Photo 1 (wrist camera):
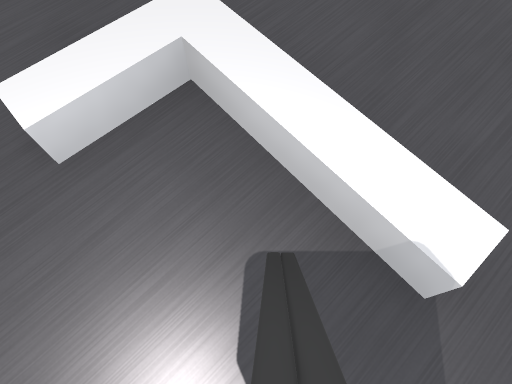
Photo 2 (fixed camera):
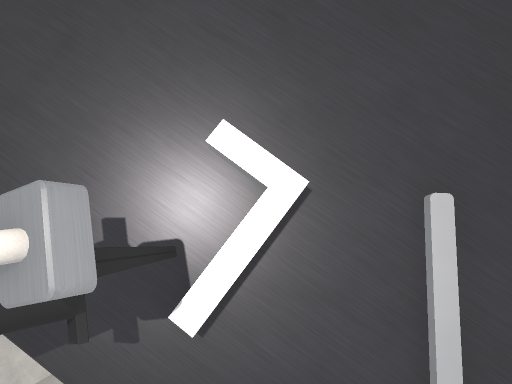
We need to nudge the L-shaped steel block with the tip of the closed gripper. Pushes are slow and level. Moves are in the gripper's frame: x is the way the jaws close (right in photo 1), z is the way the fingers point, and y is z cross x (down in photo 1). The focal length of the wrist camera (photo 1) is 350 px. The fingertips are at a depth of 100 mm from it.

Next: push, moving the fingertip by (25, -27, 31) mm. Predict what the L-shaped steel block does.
It slides, and turns counterclockwise by about 15° (seen from above).
